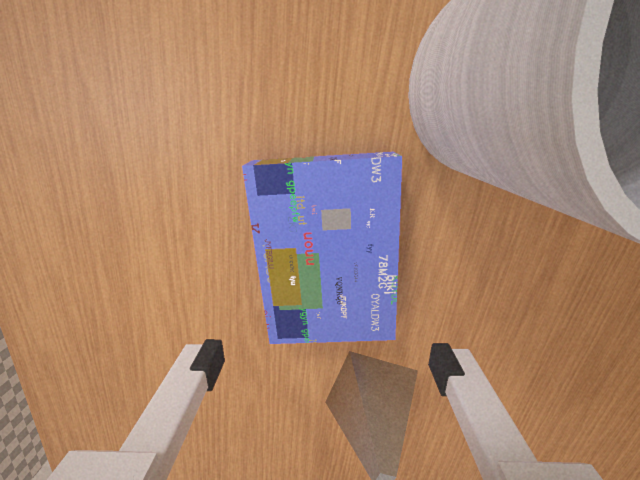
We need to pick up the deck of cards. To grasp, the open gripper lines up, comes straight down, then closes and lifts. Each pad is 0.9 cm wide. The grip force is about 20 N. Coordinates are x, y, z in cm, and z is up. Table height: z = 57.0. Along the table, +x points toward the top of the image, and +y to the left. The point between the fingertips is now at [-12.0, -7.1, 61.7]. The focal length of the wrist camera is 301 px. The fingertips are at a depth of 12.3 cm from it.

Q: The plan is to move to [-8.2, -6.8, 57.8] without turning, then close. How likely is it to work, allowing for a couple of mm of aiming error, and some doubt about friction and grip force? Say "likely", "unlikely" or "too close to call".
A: likely

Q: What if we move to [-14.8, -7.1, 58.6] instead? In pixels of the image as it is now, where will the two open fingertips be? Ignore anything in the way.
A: [248, 350] and [404, 352]

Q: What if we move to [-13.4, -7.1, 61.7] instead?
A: [228, 376] and [424, 380]
